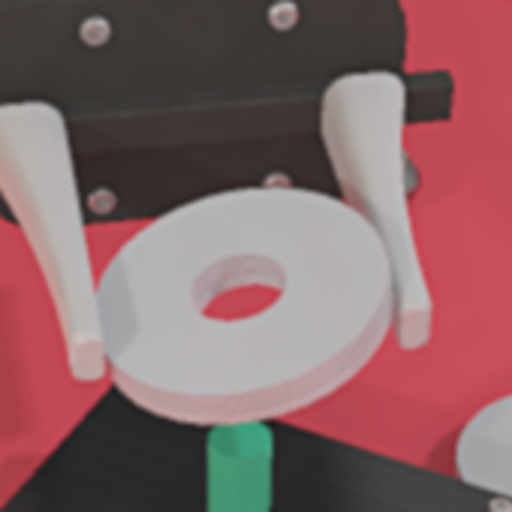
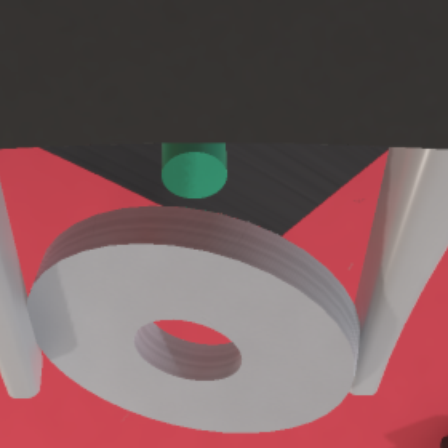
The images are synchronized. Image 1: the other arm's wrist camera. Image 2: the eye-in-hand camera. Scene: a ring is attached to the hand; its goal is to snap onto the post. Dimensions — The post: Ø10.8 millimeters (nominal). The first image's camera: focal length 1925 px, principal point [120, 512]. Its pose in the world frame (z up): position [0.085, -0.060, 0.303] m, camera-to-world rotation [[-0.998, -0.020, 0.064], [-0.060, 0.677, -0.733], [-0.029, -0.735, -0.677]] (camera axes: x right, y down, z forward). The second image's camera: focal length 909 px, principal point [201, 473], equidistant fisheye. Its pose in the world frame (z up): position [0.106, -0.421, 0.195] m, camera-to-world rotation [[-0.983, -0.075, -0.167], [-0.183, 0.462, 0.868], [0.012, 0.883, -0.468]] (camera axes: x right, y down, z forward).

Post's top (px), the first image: [240, 438]
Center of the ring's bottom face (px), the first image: [245, 317]
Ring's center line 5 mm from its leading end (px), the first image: [239, 294]
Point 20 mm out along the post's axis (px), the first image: [241, 347]
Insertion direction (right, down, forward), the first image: [0.03, 0.74, 0.68]
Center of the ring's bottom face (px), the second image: [197, 314]
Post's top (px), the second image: [194, 175]
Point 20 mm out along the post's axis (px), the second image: [195, 265]
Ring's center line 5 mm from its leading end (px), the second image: [190, 342]
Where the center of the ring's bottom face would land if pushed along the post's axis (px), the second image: [195, 184]
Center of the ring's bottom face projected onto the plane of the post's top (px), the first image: [243, 445]

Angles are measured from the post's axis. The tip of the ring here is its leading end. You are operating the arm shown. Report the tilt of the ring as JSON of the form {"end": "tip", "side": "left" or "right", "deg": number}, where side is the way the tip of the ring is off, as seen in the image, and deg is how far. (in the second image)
{"end": "tip", "side": "right", "deg": 12.4}

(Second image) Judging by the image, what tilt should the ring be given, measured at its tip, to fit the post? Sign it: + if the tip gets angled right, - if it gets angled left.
-12.4°

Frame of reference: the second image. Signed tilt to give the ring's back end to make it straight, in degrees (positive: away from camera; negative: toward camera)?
-3.7°

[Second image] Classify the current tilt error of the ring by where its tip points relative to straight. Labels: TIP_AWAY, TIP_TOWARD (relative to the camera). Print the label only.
TIP_TOWARD

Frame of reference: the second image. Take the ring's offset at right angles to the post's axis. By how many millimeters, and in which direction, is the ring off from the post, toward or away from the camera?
2 mm away from the camera

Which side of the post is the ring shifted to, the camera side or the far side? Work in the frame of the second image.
The far side, 2 mm.

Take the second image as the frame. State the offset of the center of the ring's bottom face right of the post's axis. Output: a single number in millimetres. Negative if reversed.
0

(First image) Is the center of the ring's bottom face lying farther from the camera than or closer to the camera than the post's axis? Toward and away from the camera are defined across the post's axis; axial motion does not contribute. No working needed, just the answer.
Closer

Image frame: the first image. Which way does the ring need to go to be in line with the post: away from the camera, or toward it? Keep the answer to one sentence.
It needs to go away from the camera.
